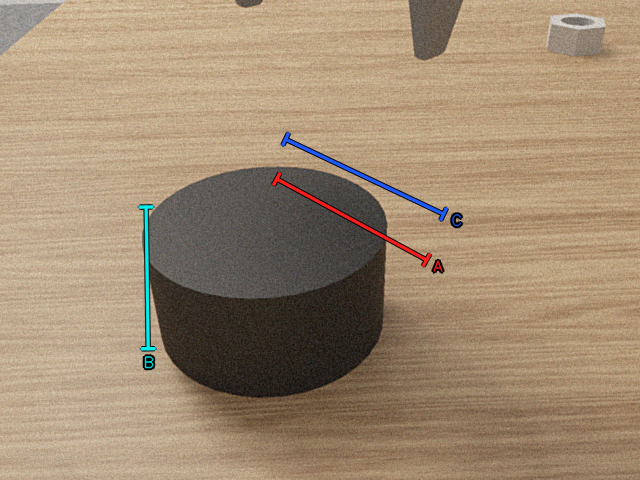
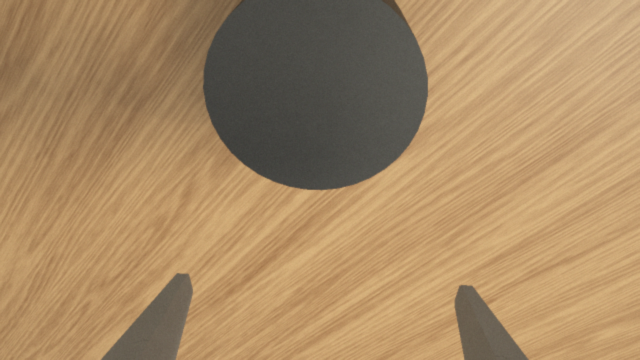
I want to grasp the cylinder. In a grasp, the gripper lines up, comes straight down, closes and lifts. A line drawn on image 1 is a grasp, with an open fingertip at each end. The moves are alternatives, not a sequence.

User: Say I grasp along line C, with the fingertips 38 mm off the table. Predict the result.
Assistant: The fingers miss it, and close on air.

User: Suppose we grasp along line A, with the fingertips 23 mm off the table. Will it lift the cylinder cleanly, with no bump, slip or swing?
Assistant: No.
